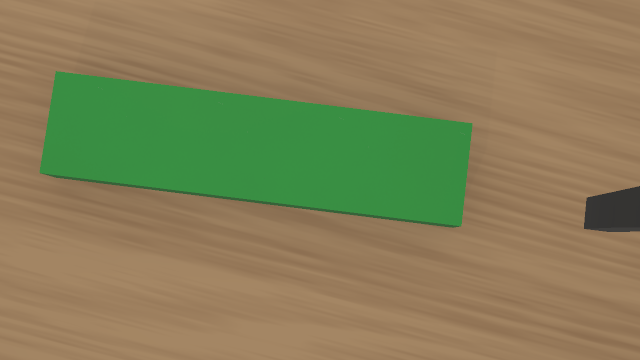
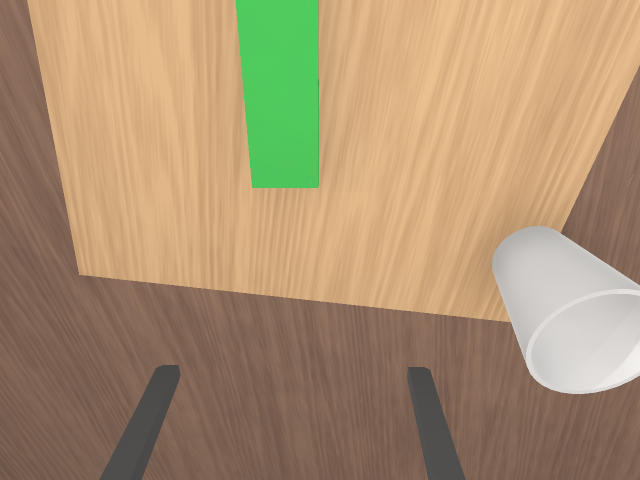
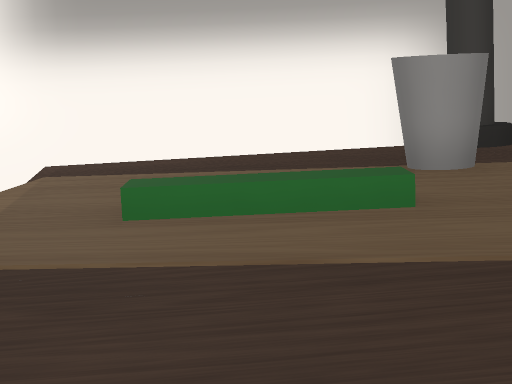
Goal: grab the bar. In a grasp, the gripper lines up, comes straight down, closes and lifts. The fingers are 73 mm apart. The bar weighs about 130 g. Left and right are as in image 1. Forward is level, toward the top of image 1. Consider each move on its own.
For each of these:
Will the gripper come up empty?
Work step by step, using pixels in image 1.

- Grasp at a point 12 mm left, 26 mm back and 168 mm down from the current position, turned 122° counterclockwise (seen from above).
Open fingertips: [357, 238] and [511, 165]
Their height above the table: 5 mm
Way in: clear.
The fingers overlap it by 15 mm from their tips.
They meet a corner or a slope.
That's too steep for friction to hold.
Answer: Yes

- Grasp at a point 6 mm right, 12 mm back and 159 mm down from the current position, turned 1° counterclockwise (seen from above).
Open fingertips: [473, 254] and [488, 81]
Their height above the table: 14 mm
Way in: clear.
Between the pads: nothing. They close 4 mm to the side of it.
Answer: Yes
